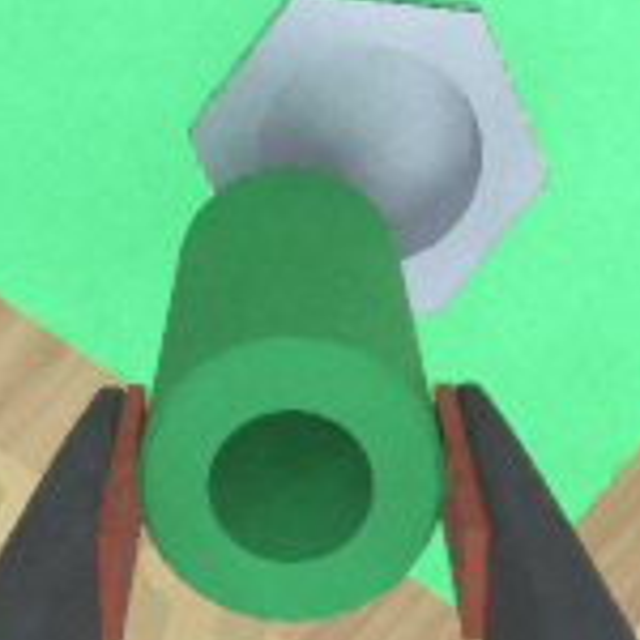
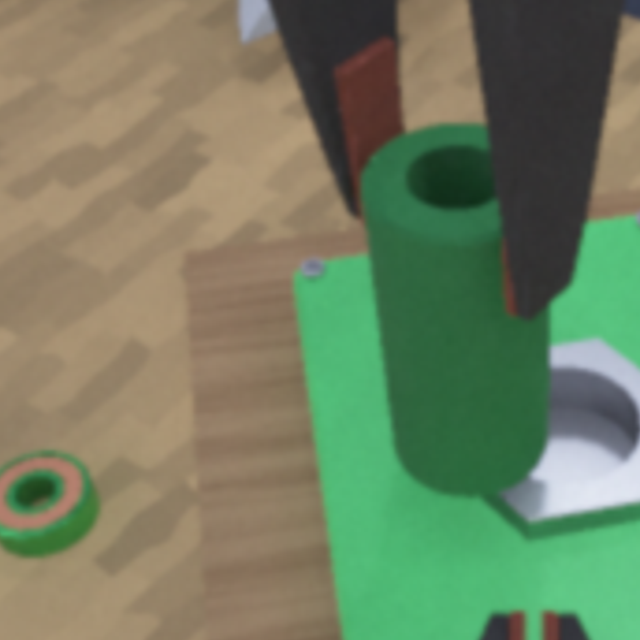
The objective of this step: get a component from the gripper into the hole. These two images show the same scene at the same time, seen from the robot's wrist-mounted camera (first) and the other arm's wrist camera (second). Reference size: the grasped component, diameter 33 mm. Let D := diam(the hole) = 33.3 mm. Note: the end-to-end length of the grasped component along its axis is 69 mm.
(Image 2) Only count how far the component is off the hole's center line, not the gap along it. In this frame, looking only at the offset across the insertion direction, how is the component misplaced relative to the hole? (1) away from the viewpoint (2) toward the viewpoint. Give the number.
2

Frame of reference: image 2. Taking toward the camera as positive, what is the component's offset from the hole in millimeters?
5.2 mm

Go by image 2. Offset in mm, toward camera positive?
5.2 mm

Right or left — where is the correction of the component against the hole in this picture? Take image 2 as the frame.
Right

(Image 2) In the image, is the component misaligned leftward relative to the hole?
Yes
